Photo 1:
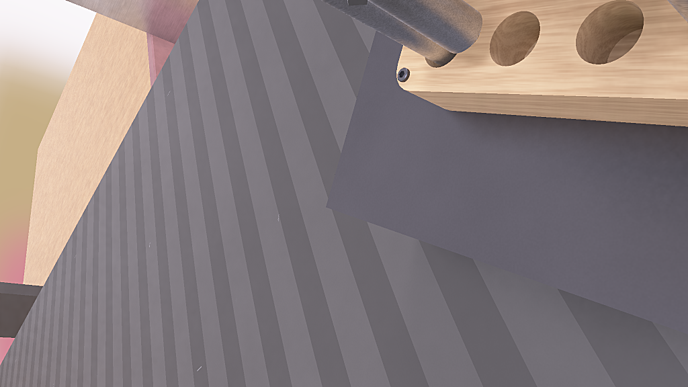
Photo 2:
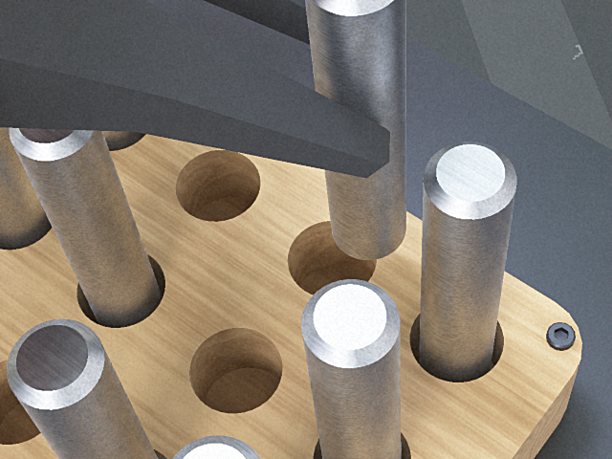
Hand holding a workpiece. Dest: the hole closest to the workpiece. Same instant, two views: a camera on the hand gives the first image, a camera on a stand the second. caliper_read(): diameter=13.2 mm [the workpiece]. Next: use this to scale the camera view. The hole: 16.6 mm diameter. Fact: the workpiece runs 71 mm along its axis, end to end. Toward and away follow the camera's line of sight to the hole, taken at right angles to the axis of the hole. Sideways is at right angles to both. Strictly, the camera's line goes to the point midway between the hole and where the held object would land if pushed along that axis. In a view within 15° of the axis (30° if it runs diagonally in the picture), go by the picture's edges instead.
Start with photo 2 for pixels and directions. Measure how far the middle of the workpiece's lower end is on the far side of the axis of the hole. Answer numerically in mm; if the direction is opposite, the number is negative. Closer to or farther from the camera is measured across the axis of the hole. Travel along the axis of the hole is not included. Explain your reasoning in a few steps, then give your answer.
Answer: Photo 2: tip at (369,231), hole at (332,258)
Photo 1: tip at (467,34), hole at (513,38)
Let g be the gap along the axis, d the offset away from photo 2's camera, and s the offset to the right in photo 2
s ≈ 7.0 mm
In photo 2 it looks 4.1 mm out along the axis: 0.49 g + 0.87 d - 0.03 s = 4.1
In photo 1 it looks 11.5 mm out along the axis: 0.69 g - 0.68 d + 0.25 s = 11.5
Solving: g = 12.2 mm, d = -1.9 mm
Final answer: -1.9
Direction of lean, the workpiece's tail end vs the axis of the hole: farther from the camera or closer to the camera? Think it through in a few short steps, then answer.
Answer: If it were straight, the workpiece would be seen about 31° from end-on
It's seen about 28° from end-on
Its tail end leans 31 - 28 = 3° closer to the camera, so its tip points farther from the camera
Final answer: closer
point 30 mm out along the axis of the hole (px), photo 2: (322,169)
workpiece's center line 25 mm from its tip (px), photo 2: (364,157)
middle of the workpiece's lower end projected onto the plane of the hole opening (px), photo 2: (370,265)
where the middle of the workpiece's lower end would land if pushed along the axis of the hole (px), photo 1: (492,50)
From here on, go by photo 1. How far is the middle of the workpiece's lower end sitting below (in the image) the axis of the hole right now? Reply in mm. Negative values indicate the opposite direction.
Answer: 5.8
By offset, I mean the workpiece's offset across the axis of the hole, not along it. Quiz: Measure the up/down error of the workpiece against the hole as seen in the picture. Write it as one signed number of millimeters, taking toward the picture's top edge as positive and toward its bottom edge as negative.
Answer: -5.8 mm
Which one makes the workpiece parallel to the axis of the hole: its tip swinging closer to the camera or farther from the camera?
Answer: farther
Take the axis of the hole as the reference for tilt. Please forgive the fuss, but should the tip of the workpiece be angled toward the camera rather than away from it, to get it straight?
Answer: No
